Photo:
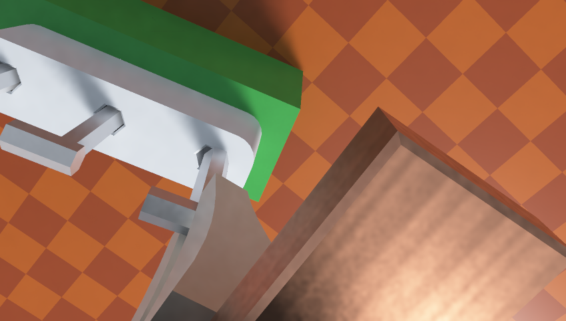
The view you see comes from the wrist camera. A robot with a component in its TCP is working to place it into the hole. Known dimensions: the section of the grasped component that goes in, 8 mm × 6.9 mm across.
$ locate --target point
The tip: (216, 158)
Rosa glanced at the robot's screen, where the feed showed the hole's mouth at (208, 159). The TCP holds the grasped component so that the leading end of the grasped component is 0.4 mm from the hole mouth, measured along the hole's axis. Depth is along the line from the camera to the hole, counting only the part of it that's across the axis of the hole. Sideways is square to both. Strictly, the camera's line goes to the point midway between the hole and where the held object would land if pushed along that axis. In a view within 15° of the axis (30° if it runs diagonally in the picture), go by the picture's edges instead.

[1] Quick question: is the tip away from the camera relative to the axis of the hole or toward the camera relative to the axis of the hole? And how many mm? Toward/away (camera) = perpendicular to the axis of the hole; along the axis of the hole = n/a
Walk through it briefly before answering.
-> Tip at (216, 158), hole at (208, 159)
Gap along the axis ≈ 0.4 mm
Pushed straight in, it lands at (217, 157)
Its miss has a component of 5.7 px toward the camera
Scale that way ≈ 2.96 px/mm
Offset = 5.7 / 2.96 = 1.9 mm
Answer: 1.9 mm toward
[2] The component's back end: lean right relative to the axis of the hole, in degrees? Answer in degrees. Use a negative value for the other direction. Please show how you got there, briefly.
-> Tip at (216, 158)
10 mm back along its center line: (213, 171)
If it were straight, that would be at (210, 171)
The difference has a component of 3.0 px right
At about 3.54 px/mm, that's 3.0 / 3.54 = 0.8 mm
Its back end leans asin(0.8 / 10) = 5° that way, so its tip points left
Answer: 5
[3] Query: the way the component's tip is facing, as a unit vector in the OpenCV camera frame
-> [-0.04, -0.39, 0.92]
